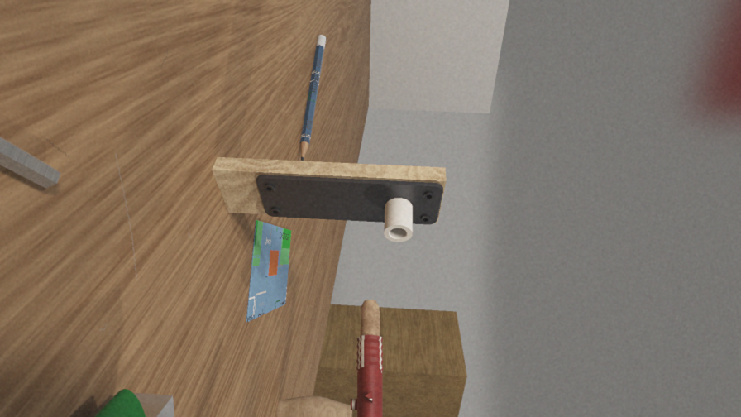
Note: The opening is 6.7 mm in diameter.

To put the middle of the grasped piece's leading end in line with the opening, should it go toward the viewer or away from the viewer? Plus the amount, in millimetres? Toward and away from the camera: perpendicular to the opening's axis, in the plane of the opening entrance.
0.5 mm toward
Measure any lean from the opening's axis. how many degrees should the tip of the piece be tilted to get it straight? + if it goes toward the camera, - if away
-5°
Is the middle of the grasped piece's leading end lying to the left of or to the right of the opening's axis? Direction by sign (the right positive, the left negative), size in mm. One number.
-9.3
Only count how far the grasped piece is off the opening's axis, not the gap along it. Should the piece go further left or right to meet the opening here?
right
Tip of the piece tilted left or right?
Left
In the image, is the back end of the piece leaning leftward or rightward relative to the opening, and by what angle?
Rightward, 3°
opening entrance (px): [398, 233]
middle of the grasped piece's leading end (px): [370, 301]
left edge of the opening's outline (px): [389, 233]
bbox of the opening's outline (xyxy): [389, 228, 406, 238]
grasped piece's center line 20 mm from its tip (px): [369, 360]
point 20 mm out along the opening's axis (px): [397, 277]
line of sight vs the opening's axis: 53 degrees
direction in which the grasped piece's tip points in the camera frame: [0.00, -0.81, 0.59]
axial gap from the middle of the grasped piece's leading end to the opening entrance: 30.0 mm
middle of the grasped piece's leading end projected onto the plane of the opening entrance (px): [374, 233]
